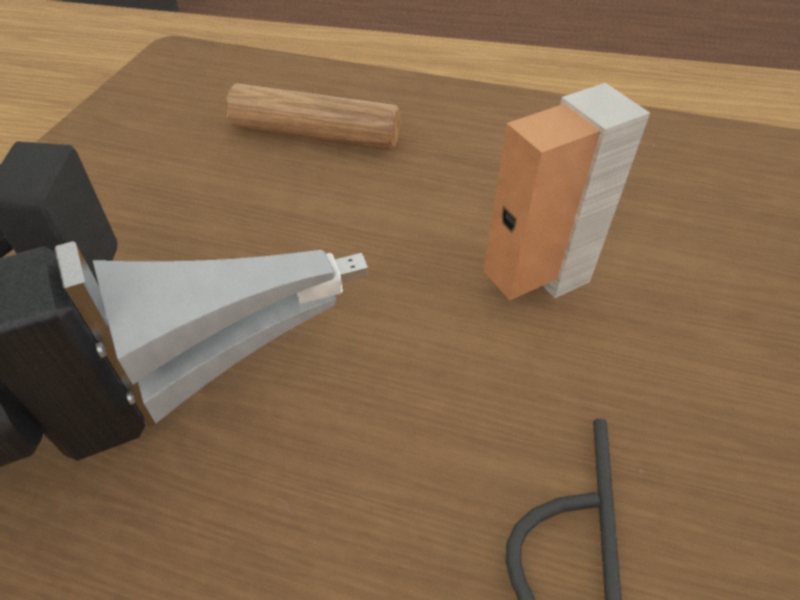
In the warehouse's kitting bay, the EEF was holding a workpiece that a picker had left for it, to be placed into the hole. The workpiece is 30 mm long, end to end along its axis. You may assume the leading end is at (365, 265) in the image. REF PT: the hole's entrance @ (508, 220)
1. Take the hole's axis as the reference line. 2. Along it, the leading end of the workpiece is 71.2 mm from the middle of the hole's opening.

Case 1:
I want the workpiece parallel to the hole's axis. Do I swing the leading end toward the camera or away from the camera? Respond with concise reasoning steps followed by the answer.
Leading end at (365, 265)
10 mm back along its center line: (341, 271)
If it were straight, that would be at (343, 274)
The difference has a component of 0.8 px away from the camera
At about 0.63 px/mm, that's 0.8 / 0.63 = 1.3 mm
Its back end leans asin(1.3 / 10) = 7° that way, so its leading end points toward the camera
Answer: Away
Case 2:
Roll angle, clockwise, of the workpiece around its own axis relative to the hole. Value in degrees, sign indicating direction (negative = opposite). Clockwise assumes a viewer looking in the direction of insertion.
6
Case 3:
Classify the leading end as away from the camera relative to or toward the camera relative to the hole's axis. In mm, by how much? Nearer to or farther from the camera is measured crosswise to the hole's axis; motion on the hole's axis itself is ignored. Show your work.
Leading end at (365, 265), hole at (508, 220)
Gap along the axis ≈ 71.2 mm
Pushed straight in, it lands at (507, 210)
Its miss has a component of 2.2 px toward the camera
Scale that way ≈ 1.17 px/mm
Offset = 2.2 / 1.17 = 1.9 mm
Answer: 1.9 mm toward
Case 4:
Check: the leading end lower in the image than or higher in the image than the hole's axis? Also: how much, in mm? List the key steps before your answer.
Leading end at (365, 265), hole at (508, 220)
Gap along the axis ≈ 71.2 mm
Pushed straight in, it lands at (507, 210)
Its miss has a component of 10.1 px up in the image
Scale that way ≈ 2.23 px/mm
Offset = 10.1 / 2.23 = 4.5 mm
Answer: 4.5 mm higher
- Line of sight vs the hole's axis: 59°
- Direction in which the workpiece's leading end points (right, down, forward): [0.95, -0.26, 0.19]
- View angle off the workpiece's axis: 81°
